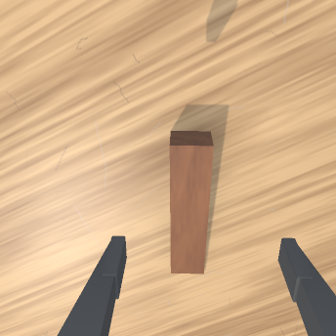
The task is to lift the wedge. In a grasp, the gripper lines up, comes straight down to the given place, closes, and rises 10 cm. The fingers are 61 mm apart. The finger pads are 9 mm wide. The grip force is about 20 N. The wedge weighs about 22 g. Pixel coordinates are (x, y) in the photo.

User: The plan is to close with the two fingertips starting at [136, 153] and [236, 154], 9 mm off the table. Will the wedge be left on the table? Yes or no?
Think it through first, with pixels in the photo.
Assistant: Way in: clear.
The fingers overlap it by 13 mm from their tips.
Width at the pads: 24 mm
Once gripped, the pads press on it head-on.
Weight: about 22 g
Center of mass: [189, 195], 30 mm horizontally from the middle of where it's gripped
The pads can hold that.
Answer: No
